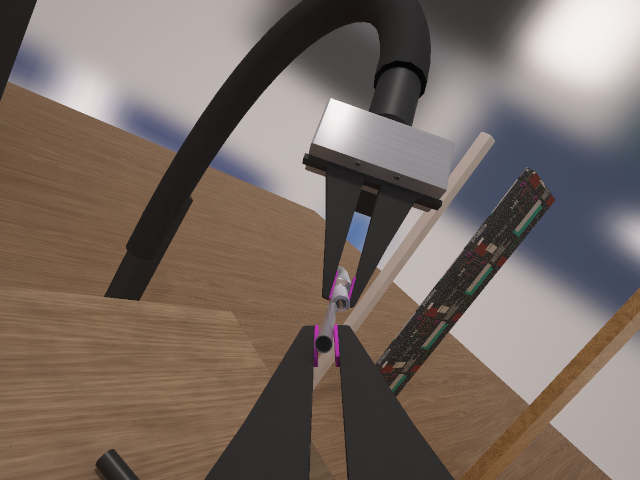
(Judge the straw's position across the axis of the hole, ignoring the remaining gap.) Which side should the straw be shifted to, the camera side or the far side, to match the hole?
The far side, 1.2 mm.

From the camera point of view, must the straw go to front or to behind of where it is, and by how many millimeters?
To behind, 1.2 mm

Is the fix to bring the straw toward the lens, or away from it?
Away from the lens, 1.2 mm.

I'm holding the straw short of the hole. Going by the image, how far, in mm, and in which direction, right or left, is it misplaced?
5.7 mm, left

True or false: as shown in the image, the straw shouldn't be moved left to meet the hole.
True

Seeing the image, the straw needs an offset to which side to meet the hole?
The right

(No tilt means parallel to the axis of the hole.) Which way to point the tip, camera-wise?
Toward the camera.

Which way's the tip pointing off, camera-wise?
Away from the camera.

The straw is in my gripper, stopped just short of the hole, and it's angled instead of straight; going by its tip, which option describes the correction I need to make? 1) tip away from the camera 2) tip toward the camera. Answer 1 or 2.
2
